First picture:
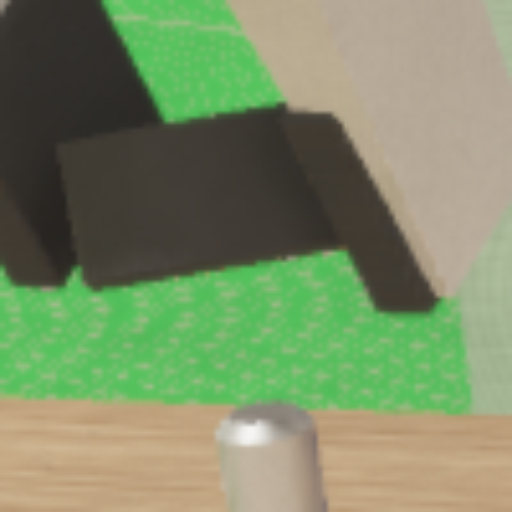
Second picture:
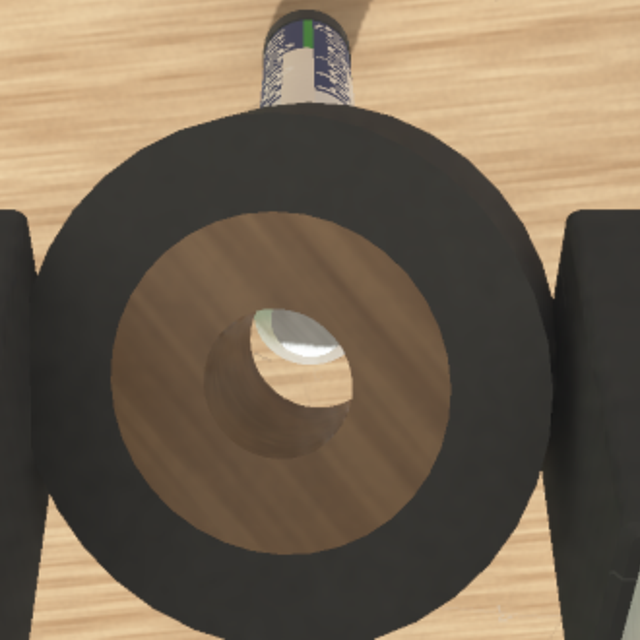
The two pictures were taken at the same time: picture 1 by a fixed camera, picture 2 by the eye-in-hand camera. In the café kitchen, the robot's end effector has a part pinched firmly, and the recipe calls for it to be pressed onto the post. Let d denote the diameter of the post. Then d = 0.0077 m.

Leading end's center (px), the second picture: (315, 341)
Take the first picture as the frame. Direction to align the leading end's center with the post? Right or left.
Left
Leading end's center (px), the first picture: (268, 262)
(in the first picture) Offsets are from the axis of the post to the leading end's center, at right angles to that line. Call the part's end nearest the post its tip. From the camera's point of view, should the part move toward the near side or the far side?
Toward the near side.
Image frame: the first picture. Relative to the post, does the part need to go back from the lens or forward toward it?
Forward toward the lens, 2.5 mm.
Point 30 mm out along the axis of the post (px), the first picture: (202, 27)
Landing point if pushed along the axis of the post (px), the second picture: (314, 273)
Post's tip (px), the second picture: (310, 319)
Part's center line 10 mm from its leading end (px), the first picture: (245, 129)
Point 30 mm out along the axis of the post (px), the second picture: (314, 571)
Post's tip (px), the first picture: (262, 412)
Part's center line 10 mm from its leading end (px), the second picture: (281, 379)
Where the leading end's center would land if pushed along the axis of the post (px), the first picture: (289, 398)
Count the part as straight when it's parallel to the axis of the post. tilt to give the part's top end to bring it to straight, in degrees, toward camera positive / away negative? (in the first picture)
+17°
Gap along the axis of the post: 10.8 mm
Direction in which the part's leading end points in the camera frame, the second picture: [0.19, -0.07, 0.98]
